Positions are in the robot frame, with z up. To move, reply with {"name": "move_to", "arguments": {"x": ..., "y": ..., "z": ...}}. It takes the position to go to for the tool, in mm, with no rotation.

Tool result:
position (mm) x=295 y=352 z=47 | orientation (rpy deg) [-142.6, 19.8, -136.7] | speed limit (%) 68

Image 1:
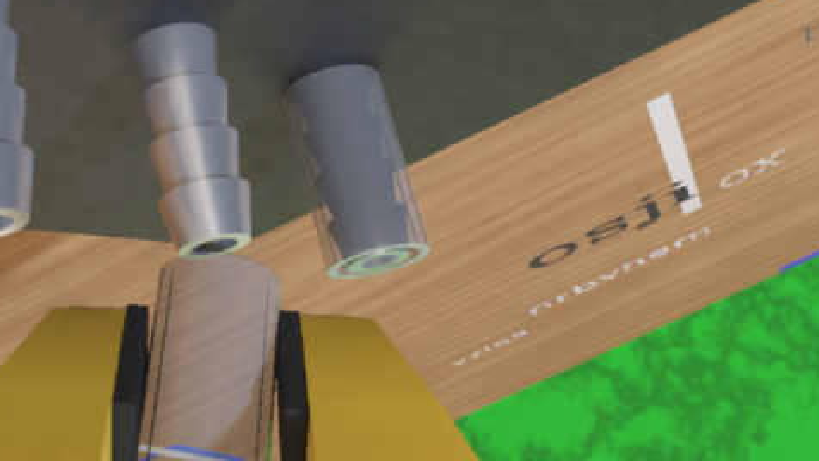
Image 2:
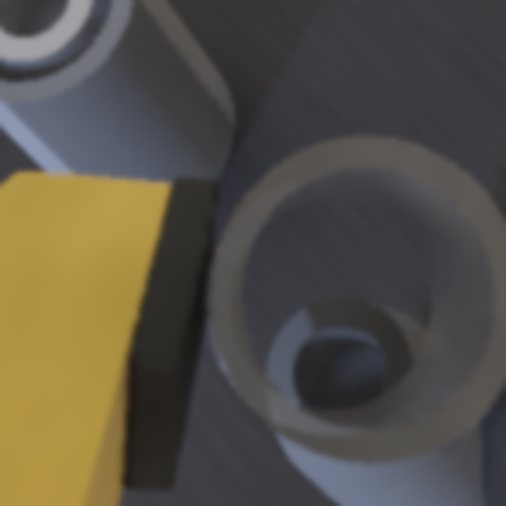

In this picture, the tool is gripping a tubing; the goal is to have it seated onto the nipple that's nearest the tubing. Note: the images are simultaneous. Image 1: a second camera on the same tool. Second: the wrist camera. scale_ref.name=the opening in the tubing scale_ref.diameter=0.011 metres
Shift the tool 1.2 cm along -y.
{"name": "move_to", "arguments": {"x": 295, "y": 340, "z": 47}}
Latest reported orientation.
[-142.6, 19.8, -136.7]
